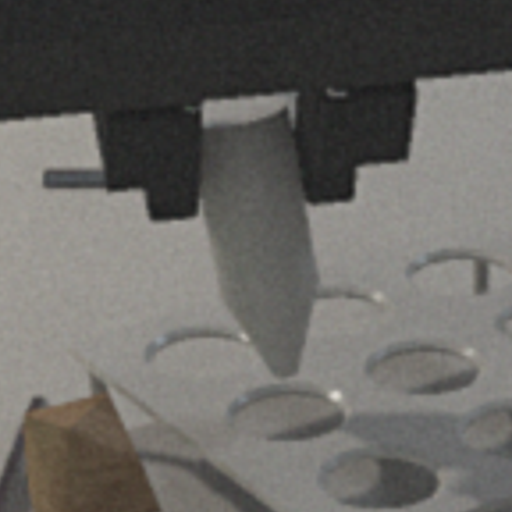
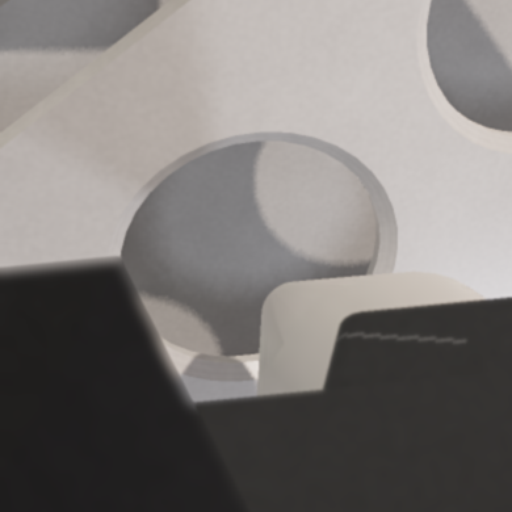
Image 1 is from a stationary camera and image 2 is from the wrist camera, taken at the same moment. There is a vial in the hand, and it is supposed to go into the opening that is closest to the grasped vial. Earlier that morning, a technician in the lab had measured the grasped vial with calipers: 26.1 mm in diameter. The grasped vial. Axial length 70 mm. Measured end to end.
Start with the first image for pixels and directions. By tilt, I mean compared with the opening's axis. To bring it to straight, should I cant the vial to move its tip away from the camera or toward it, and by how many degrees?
Tip away from the camera, 7°
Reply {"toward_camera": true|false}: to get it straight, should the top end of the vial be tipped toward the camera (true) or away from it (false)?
{"toward_camera": true}
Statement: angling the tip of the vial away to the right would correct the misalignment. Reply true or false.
false
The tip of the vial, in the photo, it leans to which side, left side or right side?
right
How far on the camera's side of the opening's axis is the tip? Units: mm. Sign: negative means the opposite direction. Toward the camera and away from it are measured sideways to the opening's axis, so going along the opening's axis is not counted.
-0.1
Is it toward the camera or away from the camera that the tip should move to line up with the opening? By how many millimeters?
Toward, 0.1 mm
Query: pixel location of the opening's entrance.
(289, 411)
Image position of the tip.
(286, 373)
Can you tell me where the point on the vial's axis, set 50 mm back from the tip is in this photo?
(250, 189)
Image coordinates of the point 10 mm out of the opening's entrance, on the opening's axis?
(287, 377)
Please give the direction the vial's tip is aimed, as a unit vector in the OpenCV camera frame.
[0.16, 0.88, 0.45]
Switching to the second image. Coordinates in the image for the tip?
(291, 309)
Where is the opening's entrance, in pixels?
(261, 263)
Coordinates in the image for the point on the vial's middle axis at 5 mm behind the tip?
(310, 326)
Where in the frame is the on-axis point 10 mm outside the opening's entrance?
(287, 307)
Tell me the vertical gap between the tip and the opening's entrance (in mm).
11.0 mm
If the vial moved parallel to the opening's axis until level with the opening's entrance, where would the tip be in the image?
(262, 260)
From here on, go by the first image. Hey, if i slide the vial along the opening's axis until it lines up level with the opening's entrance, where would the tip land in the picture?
(287, 411)
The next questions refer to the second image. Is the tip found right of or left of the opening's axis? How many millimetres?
Right, 0.2 mm
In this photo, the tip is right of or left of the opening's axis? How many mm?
Right, 0.2 mm
